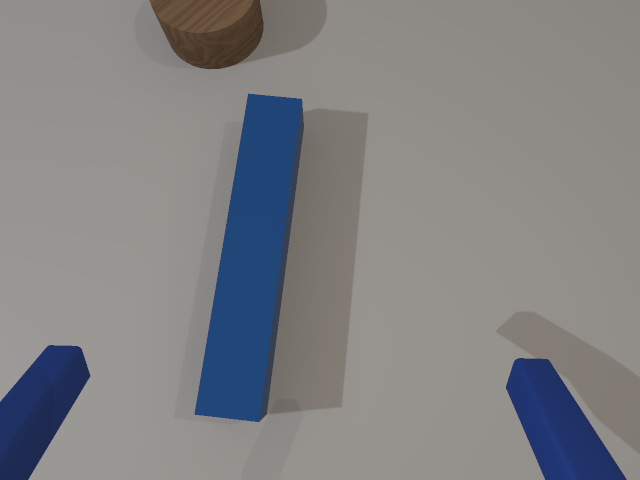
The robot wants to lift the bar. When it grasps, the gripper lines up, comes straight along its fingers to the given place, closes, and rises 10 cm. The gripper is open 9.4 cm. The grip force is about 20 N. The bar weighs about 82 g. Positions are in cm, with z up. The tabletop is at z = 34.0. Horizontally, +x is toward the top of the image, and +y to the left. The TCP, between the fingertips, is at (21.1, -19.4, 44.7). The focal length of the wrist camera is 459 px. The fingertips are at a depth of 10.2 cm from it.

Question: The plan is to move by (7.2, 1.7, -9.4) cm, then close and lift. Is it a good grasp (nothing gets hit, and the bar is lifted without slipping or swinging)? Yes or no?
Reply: Yes

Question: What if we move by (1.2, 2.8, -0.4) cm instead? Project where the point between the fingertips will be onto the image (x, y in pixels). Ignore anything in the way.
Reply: (181, 315)

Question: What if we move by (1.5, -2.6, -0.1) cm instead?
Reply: (408, 300)

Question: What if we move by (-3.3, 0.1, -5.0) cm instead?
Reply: (302, 475)
